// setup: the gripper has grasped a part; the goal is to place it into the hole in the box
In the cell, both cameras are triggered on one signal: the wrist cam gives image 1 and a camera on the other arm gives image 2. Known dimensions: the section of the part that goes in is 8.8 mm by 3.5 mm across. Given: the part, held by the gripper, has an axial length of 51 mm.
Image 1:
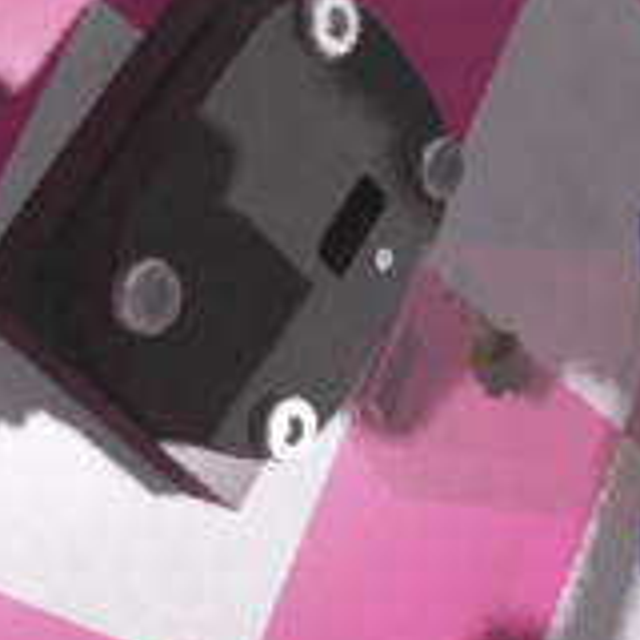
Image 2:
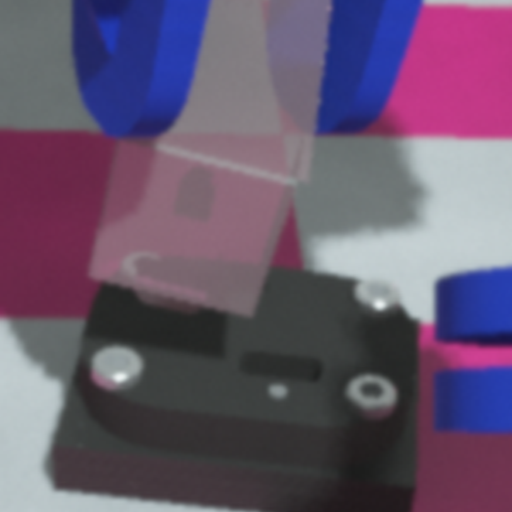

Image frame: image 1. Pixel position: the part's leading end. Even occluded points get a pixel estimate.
[354, 366]
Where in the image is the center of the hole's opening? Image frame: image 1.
[352, 225]
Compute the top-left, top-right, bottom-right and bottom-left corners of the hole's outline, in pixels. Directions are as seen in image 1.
[364, 167], [390, 200], [340, 283], [312, 251]
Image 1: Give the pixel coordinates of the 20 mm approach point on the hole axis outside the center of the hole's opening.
[520, 239]
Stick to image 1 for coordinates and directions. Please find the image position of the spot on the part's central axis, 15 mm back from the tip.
[512, 378]
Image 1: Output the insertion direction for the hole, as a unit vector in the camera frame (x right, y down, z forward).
[-0.77, -0.18, 0.61]
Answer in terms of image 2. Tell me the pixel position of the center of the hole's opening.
[281, 366]
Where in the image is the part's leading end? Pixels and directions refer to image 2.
[168, 299]
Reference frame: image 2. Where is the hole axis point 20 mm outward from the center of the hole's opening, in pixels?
[294, 229]
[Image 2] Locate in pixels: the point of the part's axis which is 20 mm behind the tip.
[202, 175]
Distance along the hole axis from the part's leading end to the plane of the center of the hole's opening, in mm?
8.9 mm
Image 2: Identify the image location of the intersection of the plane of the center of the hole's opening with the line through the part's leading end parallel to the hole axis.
[166, 358]
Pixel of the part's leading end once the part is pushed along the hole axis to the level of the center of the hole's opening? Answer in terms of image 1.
[285, 354]
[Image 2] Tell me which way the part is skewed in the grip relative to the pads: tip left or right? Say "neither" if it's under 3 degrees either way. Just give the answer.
right
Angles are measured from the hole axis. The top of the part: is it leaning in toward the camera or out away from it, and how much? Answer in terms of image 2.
In toward the camera, 10 degrees
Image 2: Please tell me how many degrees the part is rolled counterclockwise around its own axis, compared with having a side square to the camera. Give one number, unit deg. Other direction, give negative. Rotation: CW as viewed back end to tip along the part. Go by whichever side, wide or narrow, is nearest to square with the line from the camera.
2
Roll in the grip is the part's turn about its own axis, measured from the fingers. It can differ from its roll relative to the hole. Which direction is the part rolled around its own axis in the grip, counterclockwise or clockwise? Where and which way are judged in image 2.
clockwise
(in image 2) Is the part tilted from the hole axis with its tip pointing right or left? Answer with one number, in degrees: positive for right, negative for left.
-10
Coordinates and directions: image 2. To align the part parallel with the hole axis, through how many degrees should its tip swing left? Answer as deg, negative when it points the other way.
-10
